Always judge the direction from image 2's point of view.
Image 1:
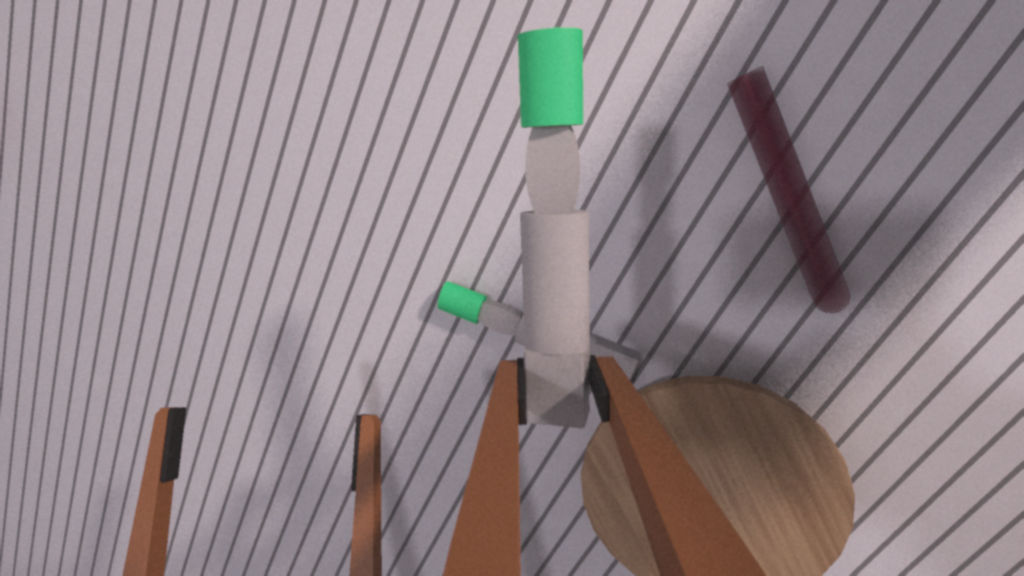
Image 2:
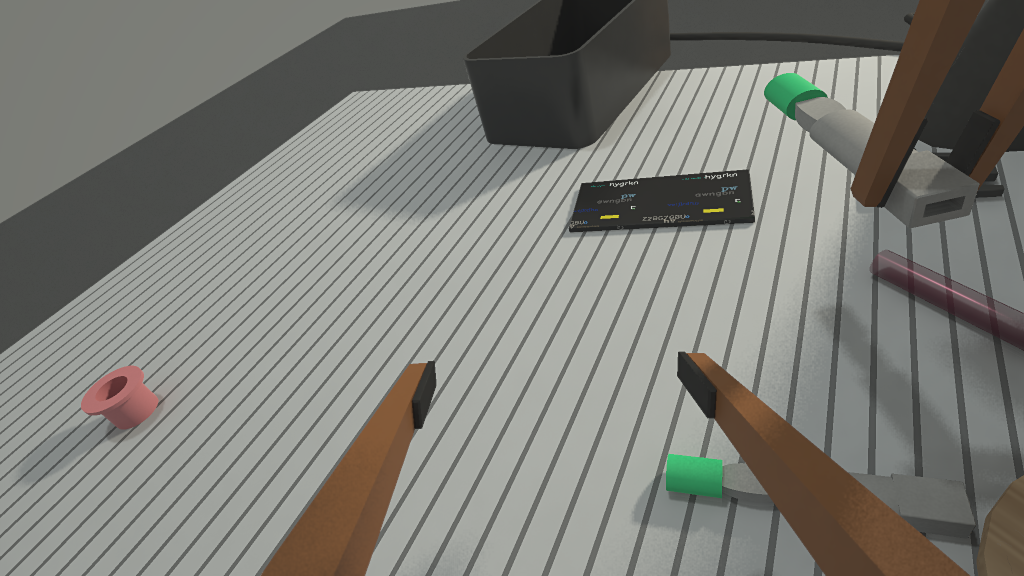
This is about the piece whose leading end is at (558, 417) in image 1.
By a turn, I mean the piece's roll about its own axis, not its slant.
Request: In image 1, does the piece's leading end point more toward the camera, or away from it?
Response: away

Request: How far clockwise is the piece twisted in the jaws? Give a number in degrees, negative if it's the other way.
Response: -16

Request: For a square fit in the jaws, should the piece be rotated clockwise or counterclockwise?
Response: clockwise
